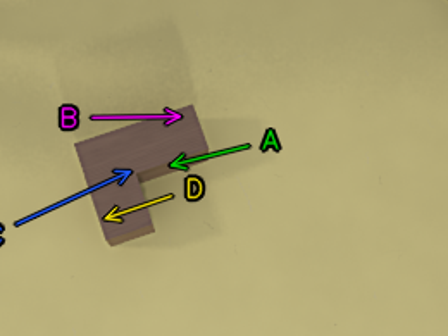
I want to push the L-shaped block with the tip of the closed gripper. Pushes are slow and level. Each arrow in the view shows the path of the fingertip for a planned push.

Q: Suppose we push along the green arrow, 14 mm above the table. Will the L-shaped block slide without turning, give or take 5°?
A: Yes
